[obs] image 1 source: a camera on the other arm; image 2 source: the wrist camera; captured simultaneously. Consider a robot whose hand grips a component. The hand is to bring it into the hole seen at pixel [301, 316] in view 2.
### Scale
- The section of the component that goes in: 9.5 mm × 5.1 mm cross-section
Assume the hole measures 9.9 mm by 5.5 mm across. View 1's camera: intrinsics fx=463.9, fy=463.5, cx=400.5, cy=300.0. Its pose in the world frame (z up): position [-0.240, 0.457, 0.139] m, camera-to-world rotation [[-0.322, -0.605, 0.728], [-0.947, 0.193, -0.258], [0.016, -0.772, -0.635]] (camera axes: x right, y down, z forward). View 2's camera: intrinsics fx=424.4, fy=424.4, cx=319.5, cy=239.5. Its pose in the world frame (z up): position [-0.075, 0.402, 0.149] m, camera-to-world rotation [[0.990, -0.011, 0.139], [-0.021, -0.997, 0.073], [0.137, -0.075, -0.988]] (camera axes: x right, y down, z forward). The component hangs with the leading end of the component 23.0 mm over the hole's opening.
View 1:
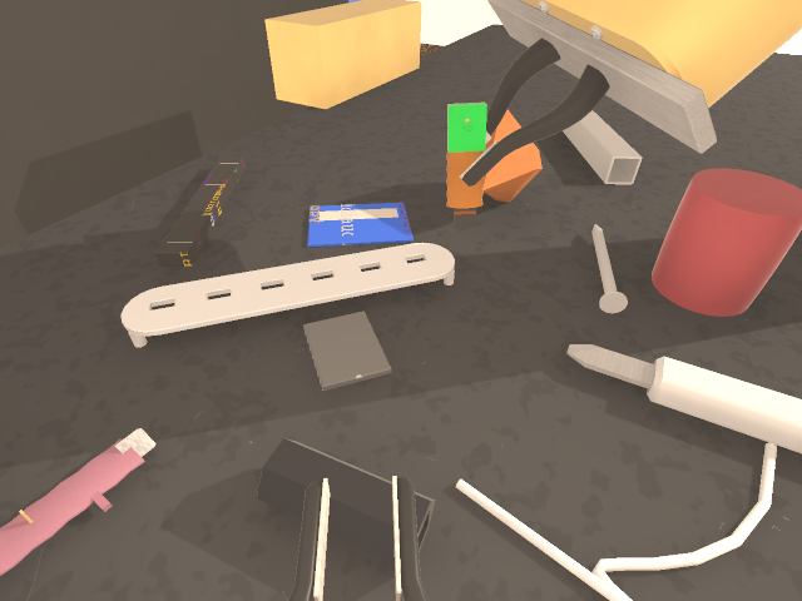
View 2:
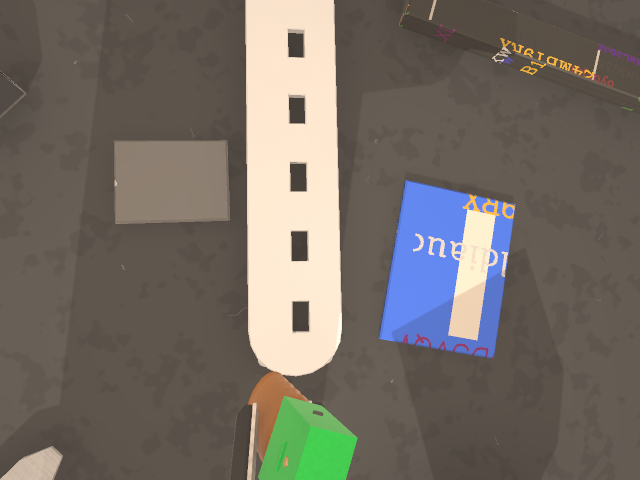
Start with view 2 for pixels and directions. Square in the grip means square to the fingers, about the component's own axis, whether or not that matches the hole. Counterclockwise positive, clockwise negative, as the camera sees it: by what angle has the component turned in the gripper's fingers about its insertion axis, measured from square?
-20°
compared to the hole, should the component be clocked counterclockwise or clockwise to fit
counterclockwise
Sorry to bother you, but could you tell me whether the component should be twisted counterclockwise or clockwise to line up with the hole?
Counterclockwise
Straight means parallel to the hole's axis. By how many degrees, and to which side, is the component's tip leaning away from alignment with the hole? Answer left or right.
10 degrees, left
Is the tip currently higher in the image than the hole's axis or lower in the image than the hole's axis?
lower
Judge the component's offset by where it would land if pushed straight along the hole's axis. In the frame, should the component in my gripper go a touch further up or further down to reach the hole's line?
up
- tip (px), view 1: (464, 225)
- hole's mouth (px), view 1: (415, 258)
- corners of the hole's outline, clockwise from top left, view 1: (404, 257), (422, 253), (426, 259), (408, 263)
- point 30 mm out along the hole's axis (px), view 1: (417, 203)
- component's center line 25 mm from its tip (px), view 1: (465, 169)
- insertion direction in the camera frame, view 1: [-0.02, 0.77, 0.63]
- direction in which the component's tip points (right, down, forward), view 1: [0.05, 0.87, 0.49]
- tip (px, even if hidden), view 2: (259, 394)
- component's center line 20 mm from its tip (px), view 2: (275, 418)
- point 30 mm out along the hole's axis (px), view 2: (311, 328)
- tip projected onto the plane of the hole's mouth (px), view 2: (259, 373)
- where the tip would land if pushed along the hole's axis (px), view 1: (459, 267)
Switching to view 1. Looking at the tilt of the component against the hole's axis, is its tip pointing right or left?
right
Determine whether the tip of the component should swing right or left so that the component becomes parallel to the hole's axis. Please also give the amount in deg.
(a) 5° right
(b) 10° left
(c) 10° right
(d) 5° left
d
